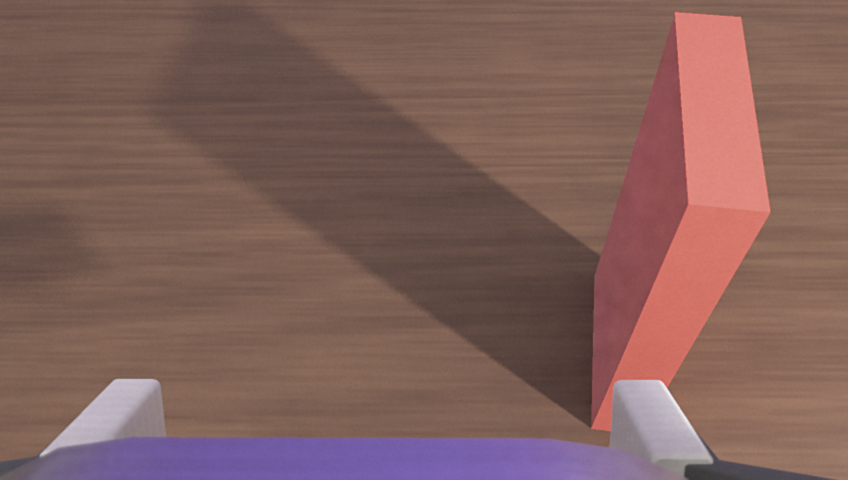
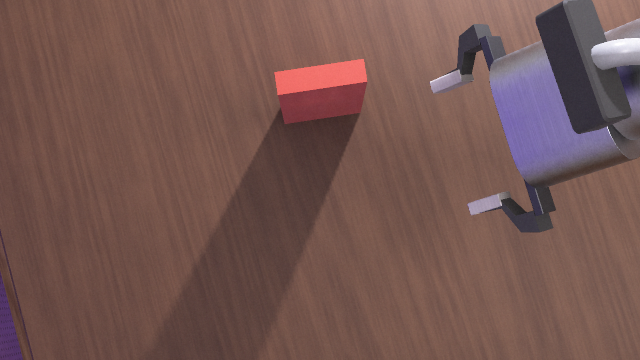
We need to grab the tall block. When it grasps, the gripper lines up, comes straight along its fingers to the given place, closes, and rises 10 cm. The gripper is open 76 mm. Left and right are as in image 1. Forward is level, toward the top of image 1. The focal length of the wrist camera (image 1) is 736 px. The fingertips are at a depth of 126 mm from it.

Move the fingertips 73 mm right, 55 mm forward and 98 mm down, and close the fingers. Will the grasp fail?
No

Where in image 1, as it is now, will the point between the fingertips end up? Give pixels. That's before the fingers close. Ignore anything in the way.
(639, 372)
